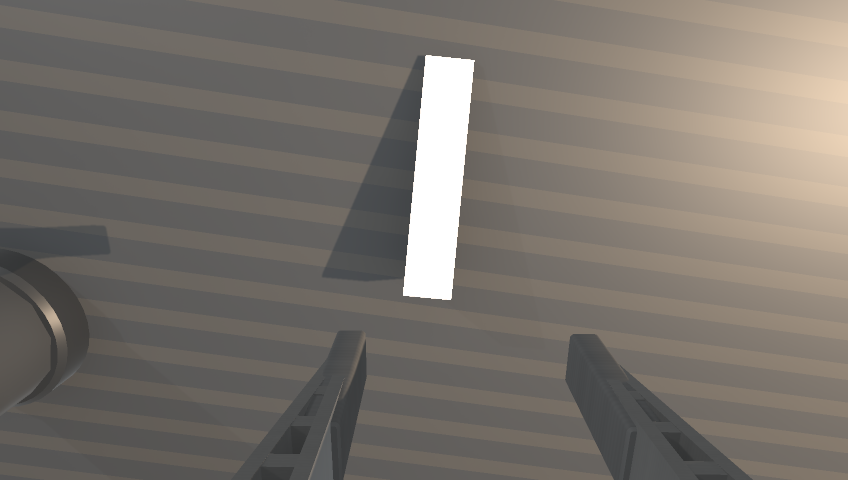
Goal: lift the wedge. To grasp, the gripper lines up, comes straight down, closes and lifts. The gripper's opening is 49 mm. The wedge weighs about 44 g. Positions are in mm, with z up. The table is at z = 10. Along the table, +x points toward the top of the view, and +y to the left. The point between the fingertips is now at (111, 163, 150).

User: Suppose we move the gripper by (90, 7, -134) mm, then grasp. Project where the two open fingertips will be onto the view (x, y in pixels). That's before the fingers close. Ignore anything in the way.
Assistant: (382, 32) and (487, 34)

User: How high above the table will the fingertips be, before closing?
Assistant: 5 mm

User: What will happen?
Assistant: The fingers miss it, and close on air.

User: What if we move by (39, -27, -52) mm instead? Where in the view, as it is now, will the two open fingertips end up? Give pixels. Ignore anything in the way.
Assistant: (464, 166) and (615, 167)
